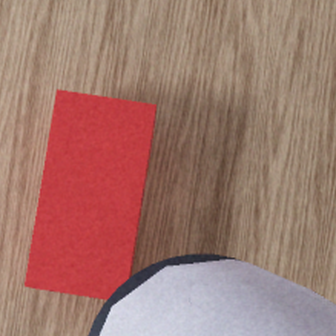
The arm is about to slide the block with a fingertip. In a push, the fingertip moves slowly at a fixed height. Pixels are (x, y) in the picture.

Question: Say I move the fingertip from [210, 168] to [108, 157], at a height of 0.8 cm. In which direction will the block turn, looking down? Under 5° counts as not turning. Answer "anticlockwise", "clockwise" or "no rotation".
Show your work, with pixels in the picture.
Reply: In the picture, it goes mostly left.
The center of mass is at [92, 199].
The push's line passes above the center of mass.
Pushing left, above the center of mass, turns it counterclockwise.
Answer: anticlockwise
